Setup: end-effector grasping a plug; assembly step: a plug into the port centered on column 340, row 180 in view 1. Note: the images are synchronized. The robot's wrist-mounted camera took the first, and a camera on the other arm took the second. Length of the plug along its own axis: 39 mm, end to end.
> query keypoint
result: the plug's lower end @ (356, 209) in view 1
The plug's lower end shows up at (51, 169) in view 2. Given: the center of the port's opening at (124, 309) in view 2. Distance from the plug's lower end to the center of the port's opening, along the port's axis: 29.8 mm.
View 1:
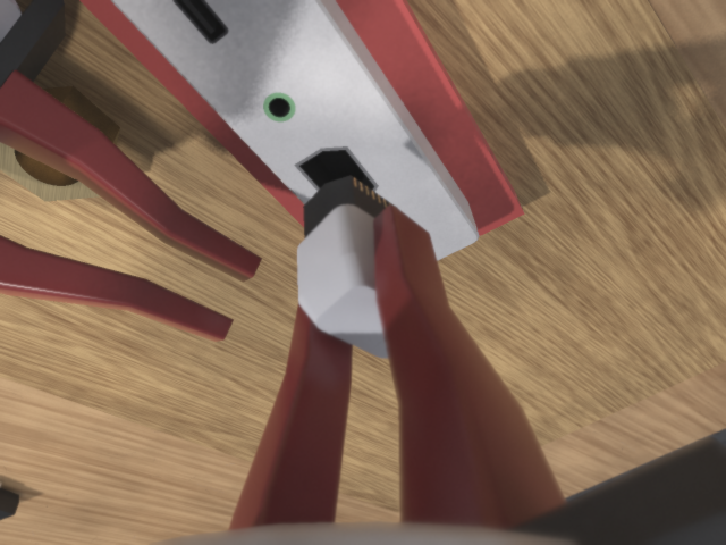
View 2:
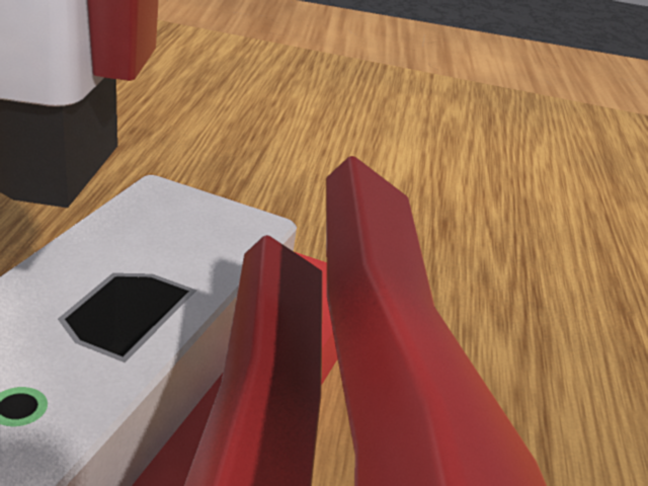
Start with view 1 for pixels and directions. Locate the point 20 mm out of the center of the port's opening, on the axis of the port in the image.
(343, 221)
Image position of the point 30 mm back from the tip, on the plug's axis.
(369, 293)
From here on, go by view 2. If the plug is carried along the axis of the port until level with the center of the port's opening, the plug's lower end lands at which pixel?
(56, 316)
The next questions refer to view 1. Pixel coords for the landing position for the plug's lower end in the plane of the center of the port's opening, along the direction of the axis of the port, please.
(350, 146)
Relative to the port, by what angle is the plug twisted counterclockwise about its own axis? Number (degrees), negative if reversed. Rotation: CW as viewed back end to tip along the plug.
15
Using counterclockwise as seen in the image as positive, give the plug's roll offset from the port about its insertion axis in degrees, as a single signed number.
15
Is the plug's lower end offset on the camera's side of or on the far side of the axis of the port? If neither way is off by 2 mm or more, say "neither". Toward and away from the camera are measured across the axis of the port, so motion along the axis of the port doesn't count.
Camera's side
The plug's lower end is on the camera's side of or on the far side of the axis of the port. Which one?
Camera's side
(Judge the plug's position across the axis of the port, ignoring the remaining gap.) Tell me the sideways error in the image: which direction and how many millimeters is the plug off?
Right, 3.6 mm
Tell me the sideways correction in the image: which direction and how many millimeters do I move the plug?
Left, 3.6 mm
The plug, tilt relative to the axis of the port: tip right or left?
Left
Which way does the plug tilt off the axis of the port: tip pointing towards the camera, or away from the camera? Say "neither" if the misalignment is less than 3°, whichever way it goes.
neither
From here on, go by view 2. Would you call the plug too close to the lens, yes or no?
Yes
